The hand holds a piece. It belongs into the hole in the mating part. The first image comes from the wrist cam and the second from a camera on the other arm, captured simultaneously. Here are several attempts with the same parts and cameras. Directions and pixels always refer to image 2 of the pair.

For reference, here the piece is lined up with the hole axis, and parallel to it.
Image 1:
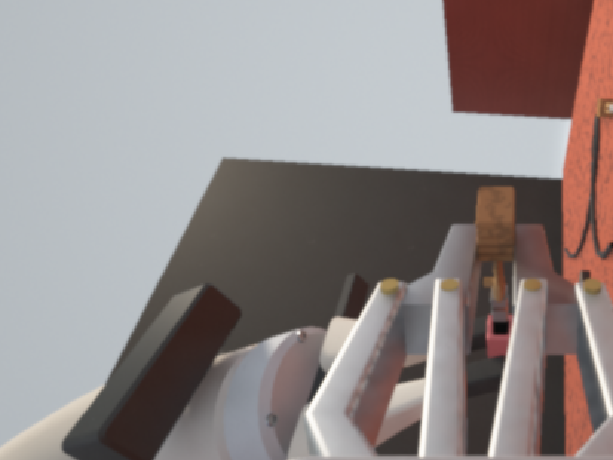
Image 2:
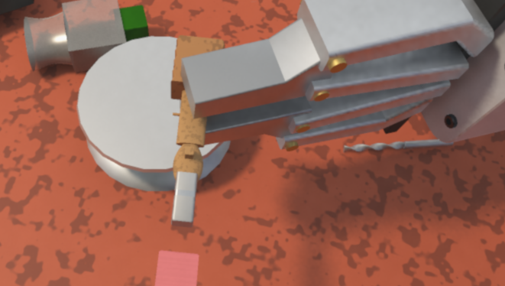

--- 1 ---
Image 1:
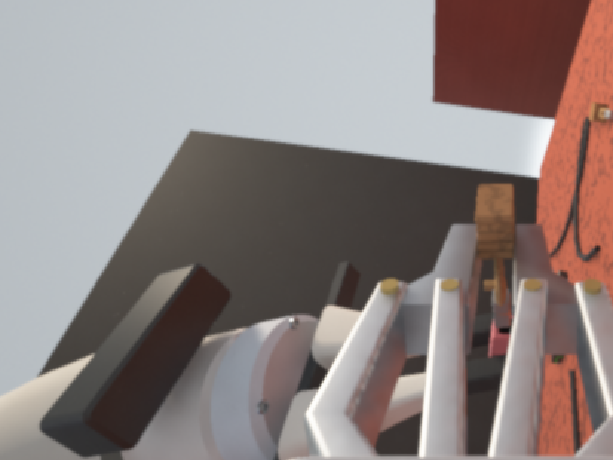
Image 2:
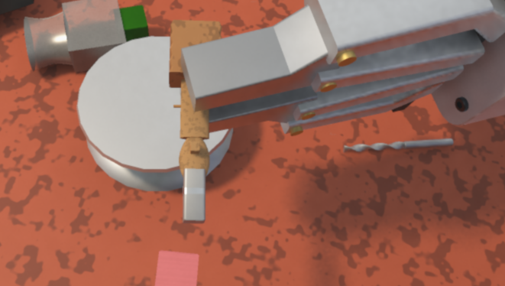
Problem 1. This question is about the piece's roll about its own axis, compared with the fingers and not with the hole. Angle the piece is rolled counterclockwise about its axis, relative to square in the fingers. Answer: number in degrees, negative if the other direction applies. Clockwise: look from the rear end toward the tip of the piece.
0.2

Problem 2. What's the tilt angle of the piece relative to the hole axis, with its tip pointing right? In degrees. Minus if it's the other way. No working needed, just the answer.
4.9

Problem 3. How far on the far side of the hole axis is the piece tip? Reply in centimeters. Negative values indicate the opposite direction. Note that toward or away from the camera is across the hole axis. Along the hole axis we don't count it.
-0.21

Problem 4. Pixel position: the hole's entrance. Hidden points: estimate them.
(178, 255)

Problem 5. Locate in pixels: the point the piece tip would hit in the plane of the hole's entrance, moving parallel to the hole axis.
(190, 255)

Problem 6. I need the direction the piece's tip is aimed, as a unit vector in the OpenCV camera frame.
[0.00, 0.93, -0.36]
